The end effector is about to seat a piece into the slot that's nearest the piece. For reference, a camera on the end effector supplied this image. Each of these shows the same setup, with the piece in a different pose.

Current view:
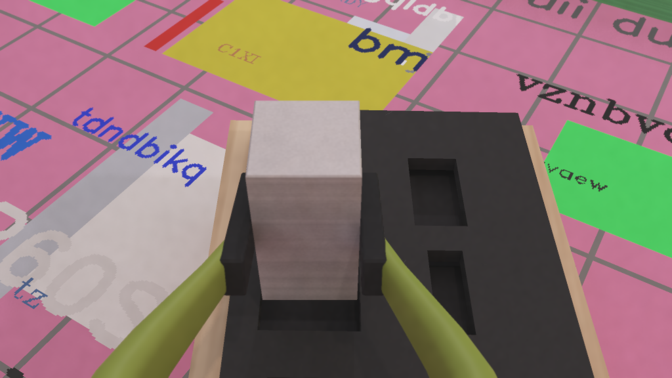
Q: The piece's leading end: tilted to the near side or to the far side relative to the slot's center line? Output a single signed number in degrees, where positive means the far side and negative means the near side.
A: 2
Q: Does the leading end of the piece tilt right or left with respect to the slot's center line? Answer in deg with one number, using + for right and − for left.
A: 1
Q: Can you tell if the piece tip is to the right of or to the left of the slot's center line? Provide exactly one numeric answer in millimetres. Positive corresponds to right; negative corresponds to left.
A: 0.1
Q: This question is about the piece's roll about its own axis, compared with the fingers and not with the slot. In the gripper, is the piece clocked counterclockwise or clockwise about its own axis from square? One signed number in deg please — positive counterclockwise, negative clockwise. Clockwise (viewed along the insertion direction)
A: 0
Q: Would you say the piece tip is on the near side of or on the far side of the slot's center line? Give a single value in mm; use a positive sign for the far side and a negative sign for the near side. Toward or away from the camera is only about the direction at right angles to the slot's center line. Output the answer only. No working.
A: 2.1
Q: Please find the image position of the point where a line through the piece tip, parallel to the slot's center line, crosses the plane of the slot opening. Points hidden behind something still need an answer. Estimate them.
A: (311, 282)

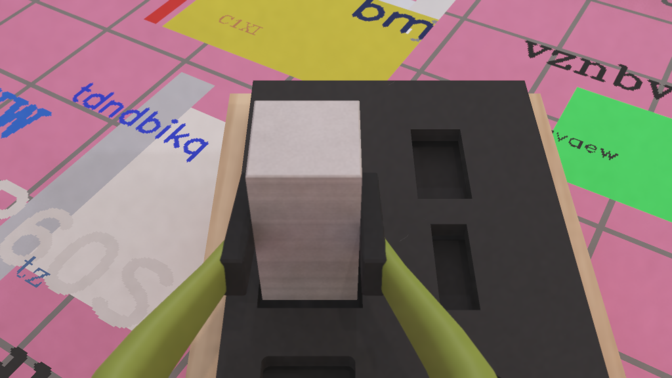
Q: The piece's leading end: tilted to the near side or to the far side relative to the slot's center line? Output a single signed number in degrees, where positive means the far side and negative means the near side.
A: 0
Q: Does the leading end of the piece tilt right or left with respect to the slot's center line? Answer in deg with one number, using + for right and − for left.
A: 0
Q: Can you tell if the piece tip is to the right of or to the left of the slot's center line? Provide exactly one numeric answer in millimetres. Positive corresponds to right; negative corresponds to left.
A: 0.0
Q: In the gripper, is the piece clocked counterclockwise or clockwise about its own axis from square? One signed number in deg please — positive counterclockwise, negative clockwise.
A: 0
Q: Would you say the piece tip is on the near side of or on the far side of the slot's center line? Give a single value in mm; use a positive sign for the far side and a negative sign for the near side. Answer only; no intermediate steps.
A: 0.0
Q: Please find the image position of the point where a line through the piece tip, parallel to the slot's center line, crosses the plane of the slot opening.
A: (311, 264)

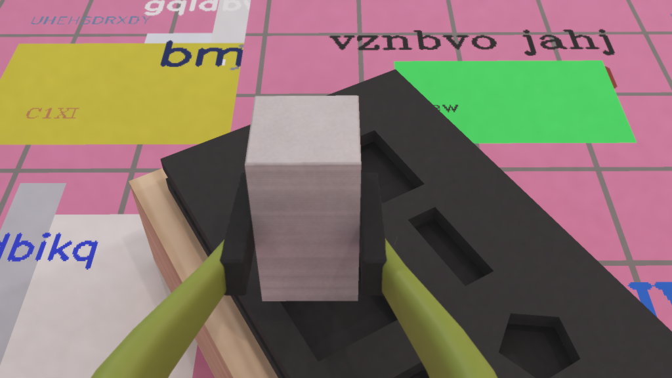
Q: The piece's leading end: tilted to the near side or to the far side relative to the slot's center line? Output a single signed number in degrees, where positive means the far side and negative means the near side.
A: -4
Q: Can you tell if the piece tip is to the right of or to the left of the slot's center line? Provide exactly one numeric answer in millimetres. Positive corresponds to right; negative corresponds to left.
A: -6.6
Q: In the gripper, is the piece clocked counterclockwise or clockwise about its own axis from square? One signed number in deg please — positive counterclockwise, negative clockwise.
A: 0
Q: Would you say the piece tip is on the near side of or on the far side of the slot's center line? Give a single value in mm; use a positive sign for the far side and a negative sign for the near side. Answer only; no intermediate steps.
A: 3.2
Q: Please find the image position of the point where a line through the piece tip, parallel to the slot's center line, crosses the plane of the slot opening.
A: (312, 292)

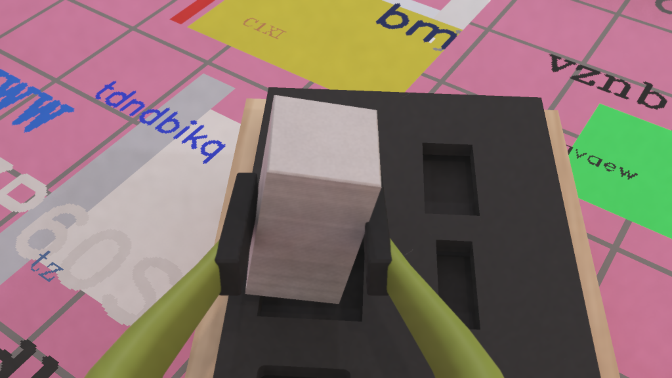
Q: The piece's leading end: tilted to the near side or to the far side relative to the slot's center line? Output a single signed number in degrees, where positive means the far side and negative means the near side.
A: 1
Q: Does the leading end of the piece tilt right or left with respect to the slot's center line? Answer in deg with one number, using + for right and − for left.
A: -11
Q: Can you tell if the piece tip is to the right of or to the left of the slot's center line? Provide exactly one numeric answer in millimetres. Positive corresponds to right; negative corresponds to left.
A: -5.0
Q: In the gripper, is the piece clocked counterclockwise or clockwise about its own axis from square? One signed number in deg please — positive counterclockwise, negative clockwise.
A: 0
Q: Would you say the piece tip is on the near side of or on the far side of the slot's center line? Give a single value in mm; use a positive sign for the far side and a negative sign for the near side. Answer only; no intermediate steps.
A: 2.2
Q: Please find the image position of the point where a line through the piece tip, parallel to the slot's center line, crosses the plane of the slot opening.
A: (294, 269)

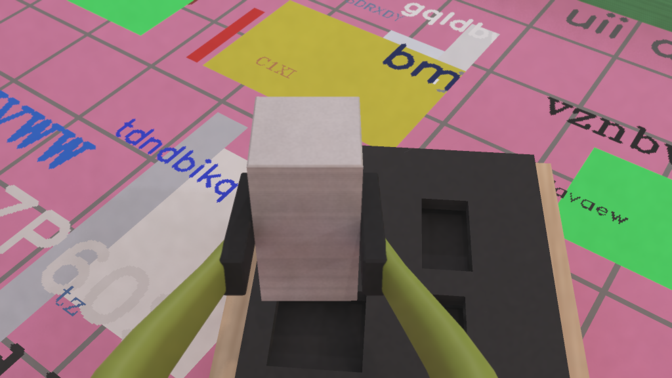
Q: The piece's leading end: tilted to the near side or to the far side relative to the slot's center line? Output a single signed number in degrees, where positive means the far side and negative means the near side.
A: -4
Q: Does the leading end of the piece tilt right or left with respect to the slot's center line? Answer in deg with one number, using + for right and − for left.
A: -1
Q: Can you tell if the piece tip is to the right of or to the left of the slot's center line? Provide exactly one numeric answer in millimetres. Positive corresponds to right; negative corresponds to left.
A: -1.6
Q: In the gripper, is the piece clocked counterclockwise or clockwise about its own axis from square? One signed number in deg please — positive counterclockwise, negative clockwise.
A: 0
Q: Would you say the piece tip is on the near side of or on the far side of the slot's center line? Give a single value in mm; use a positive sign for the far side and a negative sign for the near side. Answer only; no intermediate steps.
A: 1.7
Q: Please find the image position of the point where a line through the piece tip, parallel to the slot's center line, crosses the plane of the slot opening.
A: (312, 322)

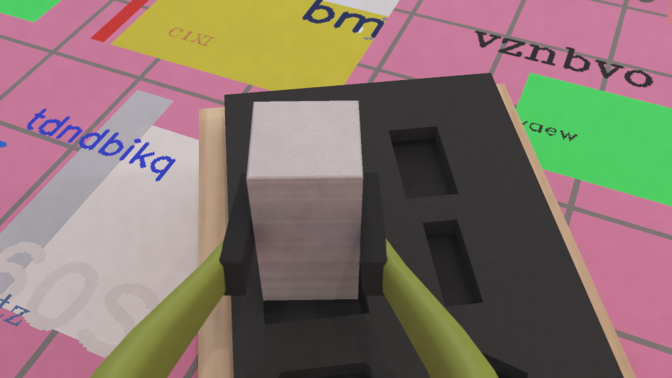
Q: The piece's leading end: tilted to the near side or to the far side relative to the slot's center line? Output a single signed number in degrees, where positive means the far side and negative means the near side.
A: 0
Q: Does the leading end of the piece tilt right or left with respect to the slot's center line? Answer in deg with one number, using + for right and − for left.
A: 0
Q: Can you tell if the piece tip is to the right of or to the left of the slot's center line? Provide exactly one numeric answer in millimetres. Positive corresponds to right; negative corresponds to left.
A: -0.1
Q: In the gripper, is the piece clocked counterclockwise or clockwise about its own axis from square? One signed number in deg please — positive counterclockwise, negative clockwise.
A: 1
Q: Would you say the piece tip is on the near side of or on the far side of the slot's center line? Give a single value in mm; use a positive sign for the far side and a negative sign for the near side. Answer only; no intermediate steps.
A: 2.0
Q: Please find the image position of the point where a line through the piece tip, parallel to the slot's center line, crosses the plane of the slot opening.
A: (311, 269)
